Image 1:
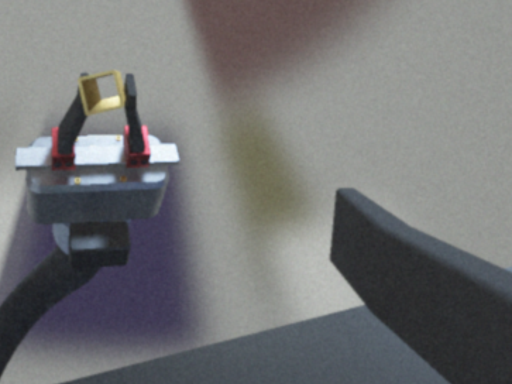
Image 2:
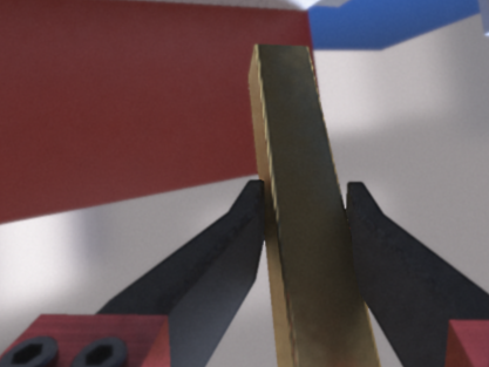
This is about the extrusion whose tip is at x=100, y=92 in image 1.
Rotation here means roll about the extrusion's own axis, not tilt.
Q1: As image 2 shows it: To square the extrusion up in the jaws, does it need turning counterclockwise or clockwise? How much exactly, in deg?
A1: counterclockwise, 14°
